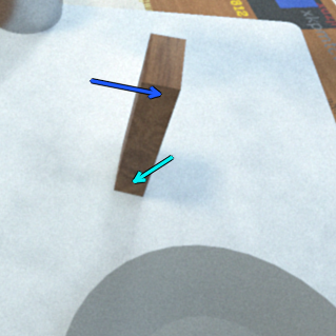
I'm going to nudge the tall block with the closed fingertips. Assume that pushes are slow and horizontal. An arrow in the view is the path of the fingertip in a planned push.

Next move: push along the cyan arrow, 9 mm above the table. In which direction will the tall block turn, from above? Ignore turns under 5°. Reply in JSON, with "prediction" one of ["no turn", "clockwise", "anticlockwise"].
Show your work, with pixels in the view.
The push goes from [171, 157] to [134, 181].
In the view, it goes mostly left.
The center of mass is at [146, 121]. Projected to the push's height, it's at [134, 162].
The push's line passes below the center of mass.
Pushing left, below the center of mass, turns it clockwise.
Answer: {"prediction": "clockwise"}
